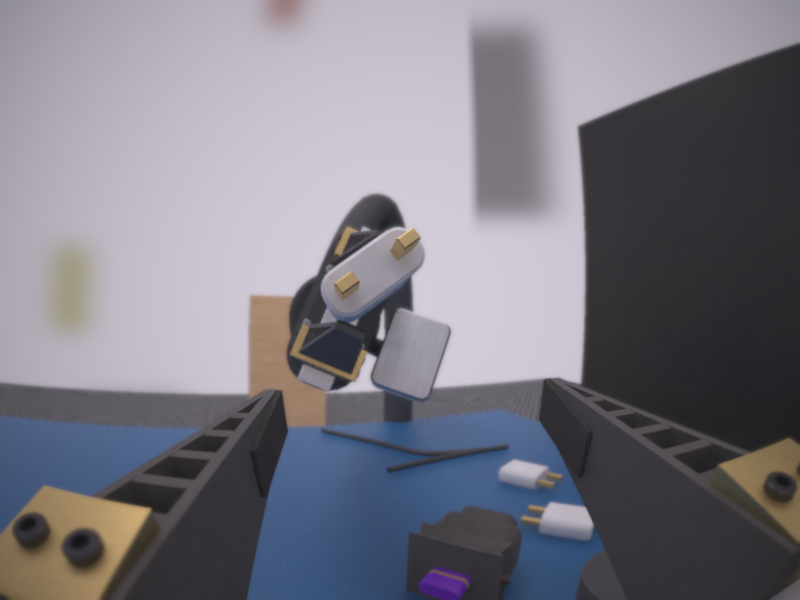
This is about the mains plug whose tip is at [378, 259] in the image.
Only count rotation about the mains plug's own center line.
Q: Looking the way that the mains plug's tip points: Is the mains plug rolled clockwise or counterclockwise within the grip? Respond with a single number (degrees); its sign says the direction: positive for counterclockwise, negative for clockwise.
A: 31

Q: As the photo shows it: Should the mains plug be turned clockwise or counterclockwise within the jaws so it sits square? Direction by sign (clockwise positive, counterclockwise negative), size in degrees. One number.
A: -31

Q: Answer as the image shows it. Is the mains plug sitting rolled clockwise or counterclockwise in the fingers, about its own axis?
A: clockwise

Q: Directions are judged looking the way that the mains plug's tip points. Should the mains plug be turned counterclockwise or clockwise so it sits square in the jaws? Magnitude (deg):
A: clockwise, 31°
